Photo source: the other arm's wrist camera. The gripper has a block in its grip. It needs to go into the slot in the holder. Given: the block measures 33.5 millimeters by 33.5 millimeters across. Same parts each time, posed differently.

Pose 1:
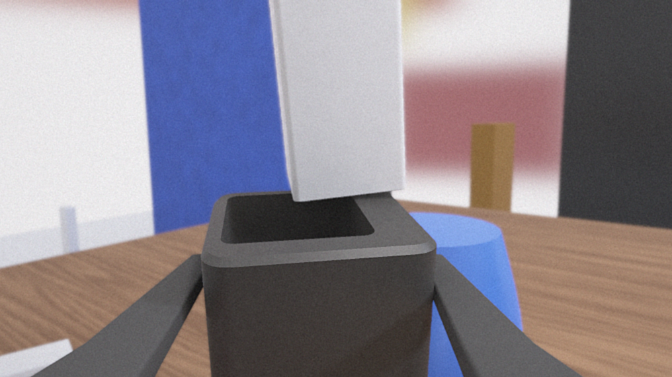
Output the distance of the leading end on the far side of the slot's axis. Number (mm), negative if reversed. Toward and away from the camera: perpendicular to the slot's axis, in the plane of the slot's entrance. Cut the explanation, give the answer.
27.1
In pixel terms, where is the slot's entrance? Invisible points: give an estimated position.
[294, 213]
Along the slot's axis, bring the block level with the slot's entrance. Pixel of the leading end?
[341, 184]
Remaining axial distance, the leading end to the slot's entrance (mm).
1.5 mm

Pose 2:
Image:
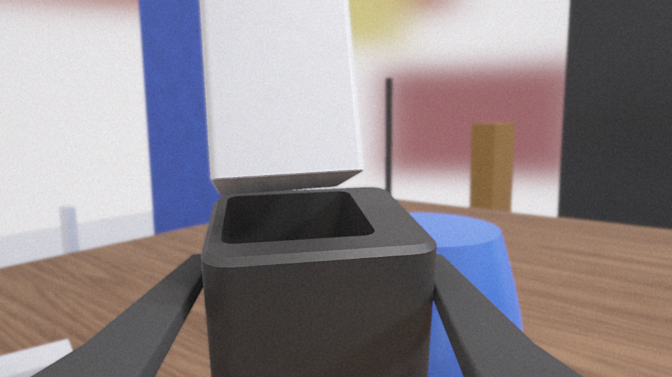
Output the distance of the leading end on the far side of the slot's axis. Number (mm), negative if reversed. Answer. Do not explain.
-5.9
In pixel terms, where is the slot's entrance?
[294, 213]
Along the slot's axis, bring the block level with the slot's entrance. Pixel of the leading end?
[285, 221]
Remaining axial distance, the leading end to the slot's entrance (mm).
10.0 mm

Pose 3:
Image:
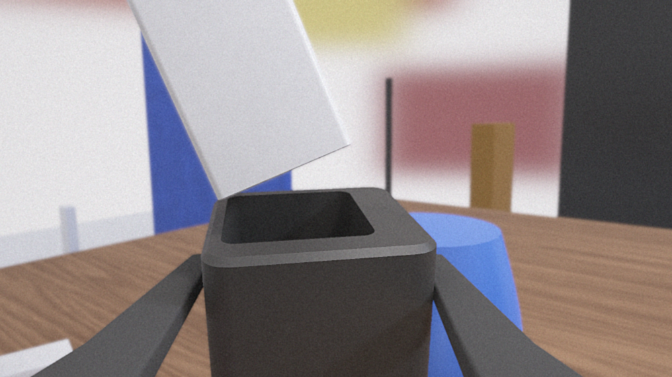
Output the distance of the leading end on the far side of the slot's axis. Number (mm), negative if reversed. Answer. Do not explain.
1.4
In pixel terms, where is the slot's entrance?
[294, 213]
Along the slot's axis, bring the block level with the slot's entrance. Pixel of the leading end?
[287, 211]
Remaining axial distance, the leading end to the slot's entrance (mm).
11.9 mm

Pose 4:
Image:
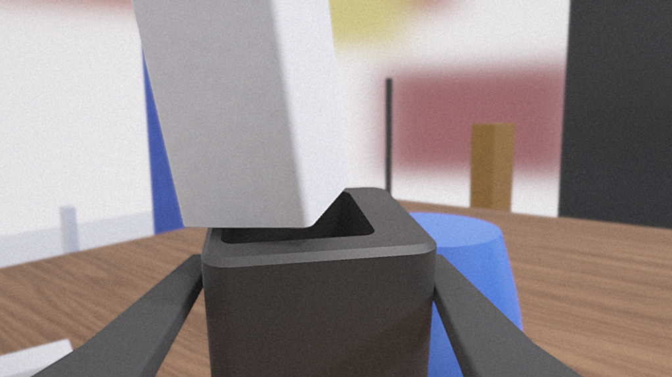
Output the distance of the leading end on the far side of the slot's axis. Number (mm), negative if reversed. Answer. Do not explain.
-1.7
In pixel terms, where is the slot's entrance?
[294, 213]
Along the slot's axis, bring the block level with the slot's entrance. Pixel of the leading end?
[273, 216]
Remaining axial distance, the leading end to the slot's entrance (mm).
3.7 mm

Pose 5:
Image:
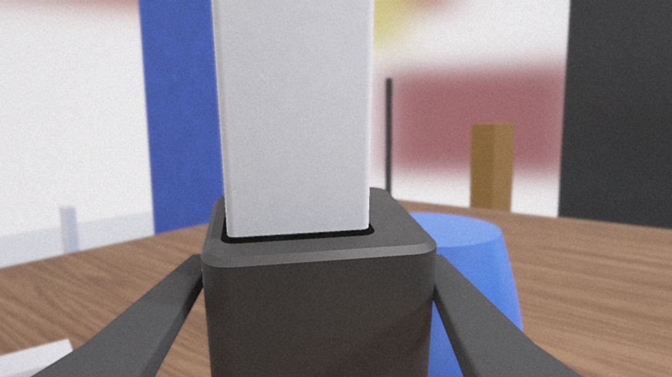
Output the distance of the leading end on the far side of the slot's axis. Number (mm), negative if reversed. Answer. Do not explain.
0.0
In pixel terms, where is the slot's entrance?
[294, 213]
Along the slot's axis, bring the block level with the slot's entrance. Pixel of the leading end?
[294, 213]
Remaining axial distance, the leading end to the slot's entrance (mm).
0.7 mm
